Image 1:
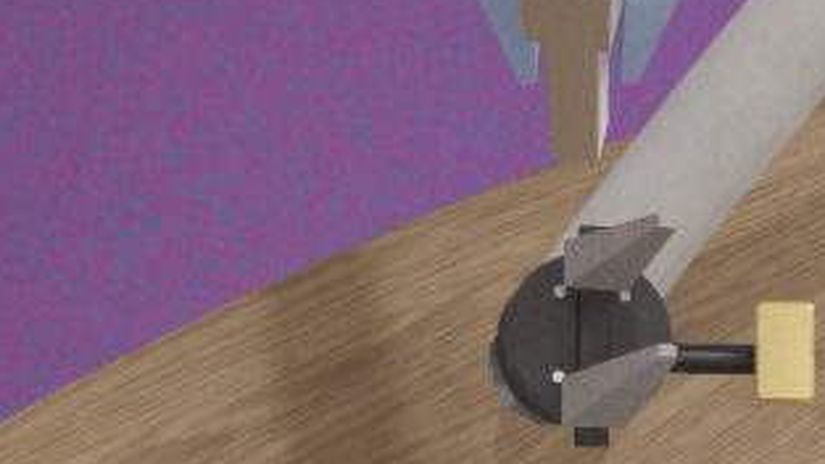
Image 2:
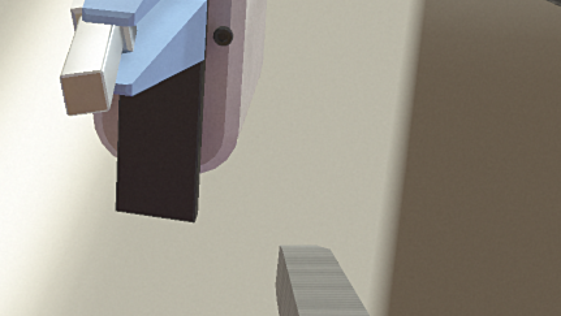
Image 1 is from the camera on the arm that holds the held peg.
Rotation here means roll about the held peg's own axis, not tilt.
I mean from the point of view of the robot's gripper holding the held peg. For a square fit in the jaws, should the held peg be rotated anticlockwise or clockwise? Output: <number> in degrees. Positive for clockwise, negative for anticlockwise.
-12
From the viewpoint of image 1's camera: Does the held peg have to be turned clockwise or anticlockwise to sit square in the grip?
anticlockwise
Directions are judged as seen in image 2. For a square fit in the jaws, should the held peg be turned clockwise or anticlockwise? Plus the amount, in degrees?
12° clockwise
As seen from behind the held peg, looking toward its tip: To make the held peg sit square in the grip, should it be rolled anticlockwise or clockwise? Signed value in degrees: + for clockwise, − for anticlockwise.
-12
